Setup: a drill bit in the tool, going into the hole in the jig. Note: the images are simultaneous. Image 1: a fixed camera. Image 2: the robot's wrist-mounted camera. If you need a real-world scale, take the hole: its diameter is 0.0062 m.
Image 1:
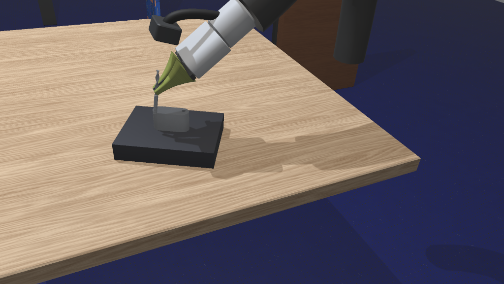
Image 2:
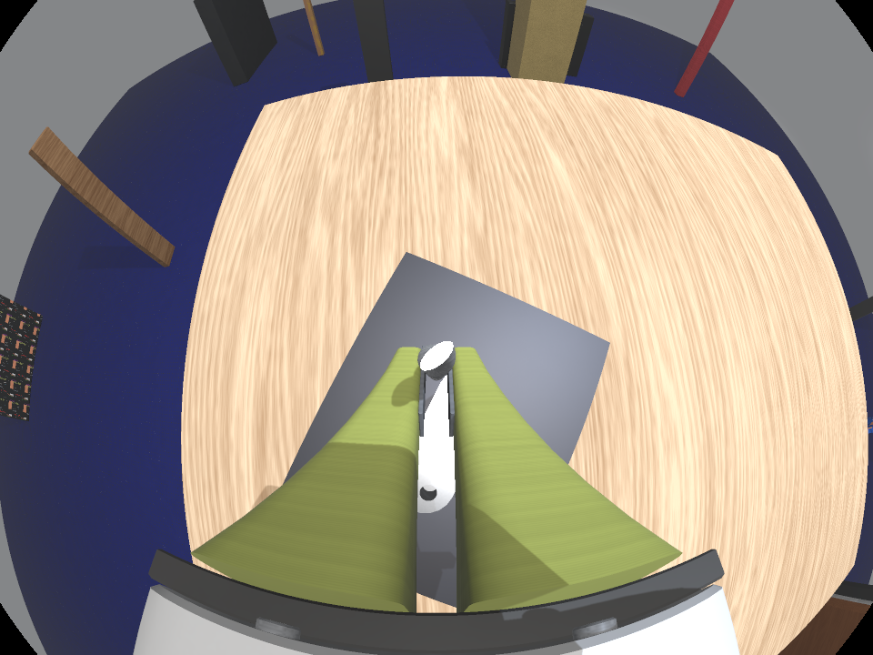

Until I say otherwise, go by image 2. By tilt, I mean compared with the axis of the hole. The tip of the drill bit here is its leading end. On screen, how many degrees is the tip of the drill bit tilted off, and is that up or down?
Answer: 7.7°, up

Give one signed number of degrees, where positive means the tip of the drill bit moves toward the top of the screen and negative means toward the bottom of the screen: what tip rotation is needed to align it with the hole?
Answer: -7.7

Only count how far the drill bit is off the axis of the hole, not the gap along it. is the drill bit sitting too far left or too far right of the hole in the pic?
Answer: too far right

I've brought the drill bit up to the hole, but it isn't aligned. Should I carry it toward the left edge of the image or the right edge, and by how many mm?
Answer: The left edge, 2.9 mm

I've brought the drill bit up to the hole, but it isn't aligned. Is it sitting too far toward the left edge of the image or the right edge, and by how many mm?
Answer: The right edge, 2.9 mm

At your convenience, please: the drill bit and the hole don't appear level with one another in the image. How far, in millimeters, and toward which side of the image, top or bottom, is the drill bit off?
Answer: Toward the top, 44.3 mm
